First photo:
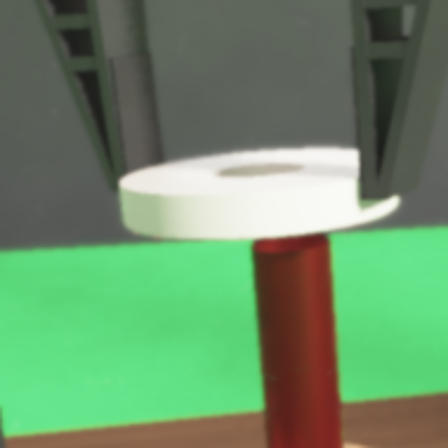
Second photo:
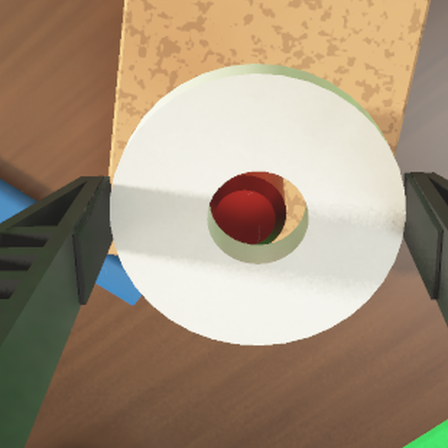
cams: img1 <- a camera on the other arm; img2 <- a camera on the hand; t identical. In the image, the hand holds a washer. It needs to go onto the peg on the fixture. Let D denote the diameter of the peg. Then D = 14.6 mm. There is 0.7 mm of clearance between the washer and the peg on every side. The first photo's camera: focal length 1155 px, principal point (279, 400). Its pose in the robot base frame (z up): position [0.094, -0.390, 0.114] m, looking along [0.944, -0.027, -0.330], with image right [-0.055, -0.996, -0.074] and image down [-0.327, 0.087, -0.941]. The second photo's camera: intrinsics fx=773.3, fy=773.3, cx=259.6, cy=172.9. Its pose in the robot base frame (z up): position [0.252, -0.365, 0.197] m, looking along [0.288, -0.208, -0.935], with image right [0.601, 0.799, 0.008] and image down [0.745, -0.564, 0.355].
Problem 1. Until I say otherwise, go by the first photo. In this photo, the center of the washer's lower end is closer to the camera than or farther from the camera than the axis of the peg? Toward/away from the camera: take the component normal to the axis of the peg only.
Closer
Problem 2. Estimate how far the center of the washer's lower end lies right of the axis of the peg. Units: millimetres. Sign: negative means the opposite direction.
-4.7
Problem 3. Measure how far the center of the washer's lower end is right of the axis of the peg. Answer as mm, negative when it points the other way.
-4.7
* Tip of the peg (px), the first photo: (289, 231)
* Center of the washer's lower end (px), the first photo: (260, 211)
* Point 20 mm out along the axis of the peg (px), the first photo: (281, 114)
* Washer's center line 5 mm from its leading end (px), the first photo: (258, 182)
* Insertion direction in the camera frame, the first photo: [0.07, 0.94, 0.33]
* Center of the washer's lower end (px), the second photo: (257, 201)
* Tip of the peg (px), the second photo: (244, 218)
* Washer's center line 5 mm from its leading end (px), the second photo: (257, 213)
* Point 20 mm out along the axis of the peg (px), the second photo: (243, 273)
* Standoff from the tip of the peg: 4.4 mm
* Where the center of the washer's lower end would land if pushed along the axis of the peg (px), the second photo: (257, 191)
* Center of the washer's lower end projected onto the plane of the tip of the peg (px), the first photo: (262, 236)
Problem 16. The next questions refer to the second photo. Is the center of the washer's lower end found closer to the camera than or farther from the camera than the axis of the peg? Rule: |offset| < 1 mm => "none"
Closer
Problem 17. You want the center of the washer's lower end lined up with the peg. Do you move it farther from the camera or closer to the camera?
Farther
